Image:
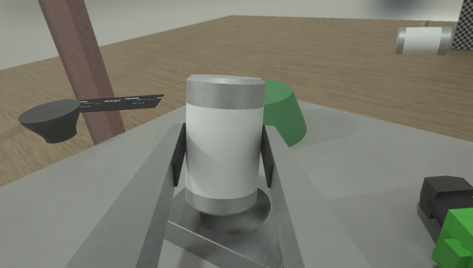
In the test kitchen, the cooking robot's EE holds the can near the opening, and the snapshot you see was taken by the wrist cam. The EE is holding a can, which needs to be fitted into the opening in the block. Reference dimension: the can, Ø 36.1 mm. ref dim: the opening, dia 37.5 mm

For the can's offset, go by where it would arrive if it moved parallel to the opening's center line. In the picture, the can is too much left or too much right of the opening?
Too much left
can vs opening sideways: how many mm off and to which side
6.6 mm, left
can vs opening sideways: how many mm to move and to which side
6.6 mm, right
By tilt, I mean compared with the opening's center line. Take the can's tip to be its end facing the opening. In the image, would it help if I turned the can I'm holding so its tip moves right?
Yes
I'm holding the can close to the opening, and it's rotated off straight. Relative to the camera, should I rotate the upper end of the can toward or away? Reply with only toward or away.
toward
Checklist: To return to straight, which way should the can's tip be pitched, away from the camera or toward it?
The tip should be pitched 15° away from the camera.
